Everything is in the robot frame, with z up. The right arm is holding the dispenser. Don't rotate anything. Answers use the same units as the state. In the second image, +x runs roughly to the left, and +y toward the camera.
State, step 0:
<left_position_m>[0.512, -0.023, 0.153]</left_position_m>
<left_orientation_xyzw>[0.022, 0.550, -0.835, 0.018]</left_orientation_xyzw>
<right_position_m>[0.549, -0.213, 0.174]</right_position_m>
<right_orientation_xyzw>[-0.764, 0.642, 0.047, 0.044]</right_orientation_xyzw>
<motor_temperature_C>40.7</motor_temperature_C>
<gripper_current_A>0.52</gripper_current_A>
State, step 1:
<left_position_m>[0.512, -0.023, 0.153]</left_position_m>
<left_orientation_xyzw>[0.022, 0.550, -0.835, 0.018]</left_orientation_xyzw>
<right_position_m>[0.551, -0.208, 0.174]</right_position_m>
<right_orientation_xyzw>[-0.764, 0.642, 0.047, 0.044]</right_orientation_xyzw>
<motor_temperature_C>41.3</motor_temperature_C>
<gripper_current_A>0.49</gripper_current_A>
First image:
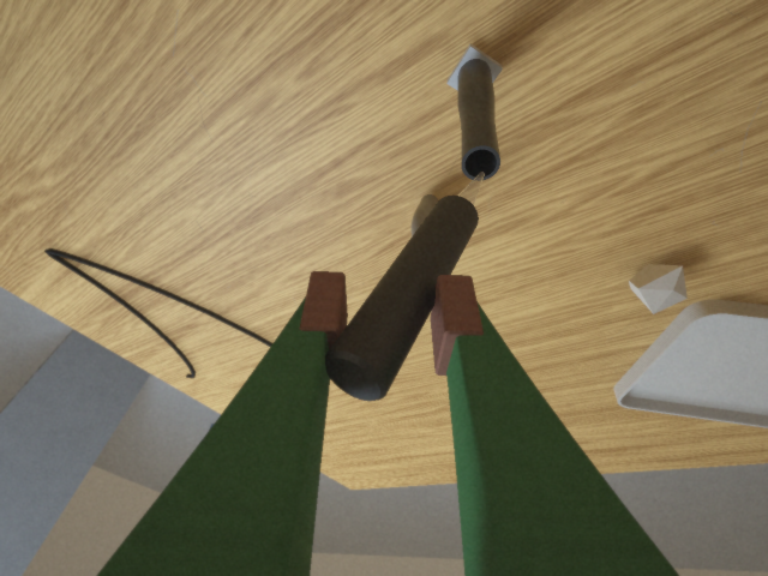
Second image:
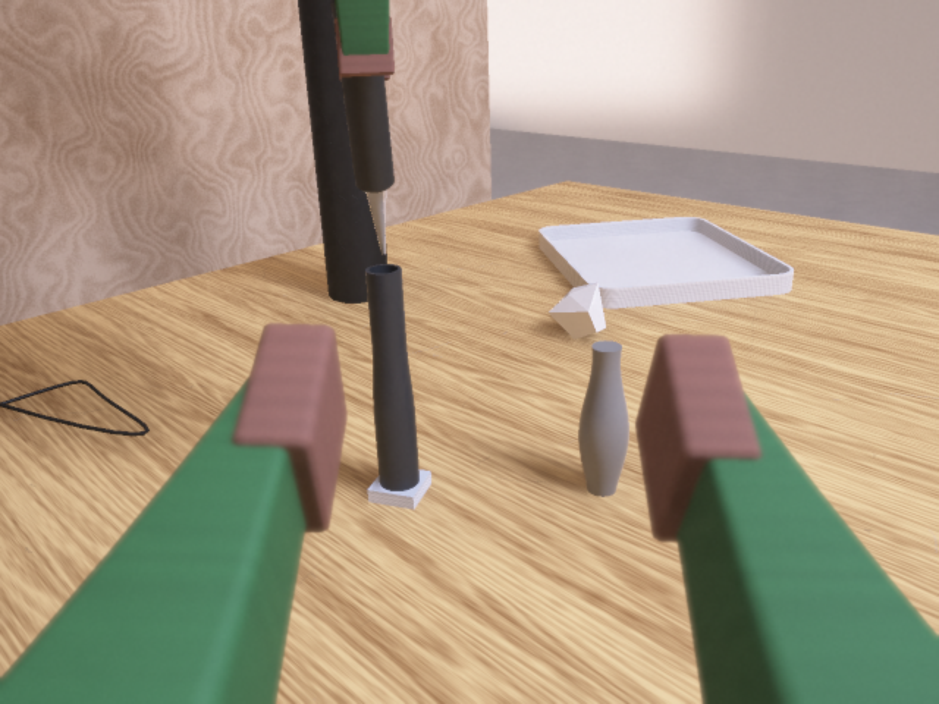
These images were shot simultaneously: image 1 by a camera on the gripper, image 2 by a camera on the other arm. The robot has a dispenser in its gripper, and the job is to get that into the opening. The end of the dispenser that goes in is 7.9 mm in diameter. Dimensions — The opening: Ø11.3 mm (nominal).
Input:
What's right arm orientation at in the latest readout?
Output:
[-0.764, 0.642, 0.047, 0.044]
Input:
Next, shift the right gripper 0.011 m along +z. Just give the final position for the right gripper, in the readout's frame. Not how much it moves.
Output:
[0.551, -0.208, 0.185]
